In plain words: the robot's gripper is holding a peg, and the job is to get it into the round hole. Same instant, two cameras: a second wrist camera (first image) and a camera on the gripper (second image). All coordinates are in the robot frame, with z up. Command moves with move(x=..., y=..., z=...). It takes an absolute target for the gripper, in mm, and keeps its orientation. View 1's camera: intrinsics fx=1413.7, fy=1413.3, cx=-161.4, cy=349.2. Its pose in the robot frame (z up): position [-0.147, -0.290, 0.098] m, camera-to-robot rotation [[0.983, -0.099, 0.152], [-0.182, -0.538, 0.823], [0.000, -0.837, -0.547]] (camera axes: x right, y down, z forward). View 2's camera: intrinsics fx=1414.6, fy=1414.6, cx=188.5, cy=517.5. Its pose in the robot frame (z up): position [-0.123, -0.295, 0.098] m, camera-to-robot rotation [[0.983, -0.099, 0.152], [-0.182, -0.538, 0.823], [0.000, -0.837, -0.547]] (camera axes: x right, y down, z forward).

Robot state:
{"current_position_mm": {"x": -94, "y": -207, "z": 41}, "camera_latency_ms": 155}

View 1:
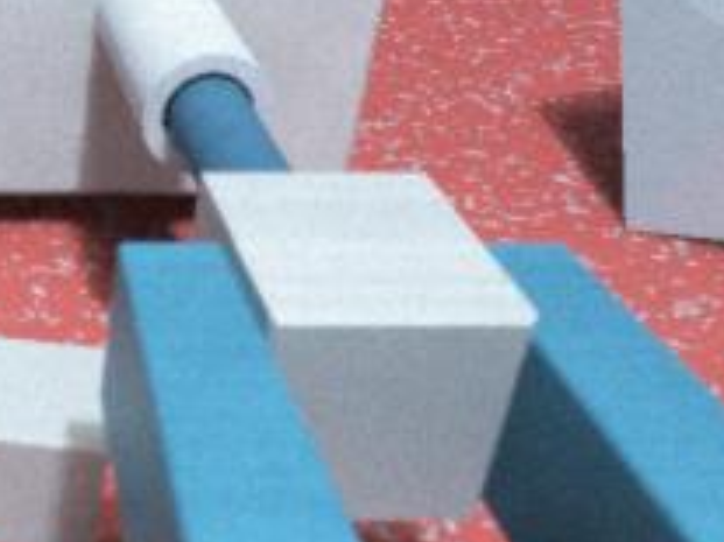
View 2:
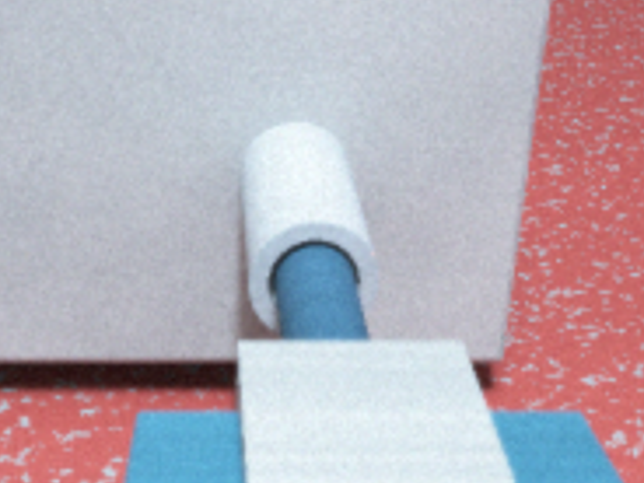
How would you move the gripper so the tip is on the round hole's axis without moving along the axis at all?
move(x=-94, y=-207, z=41)

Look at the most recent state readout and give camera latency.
155 ms
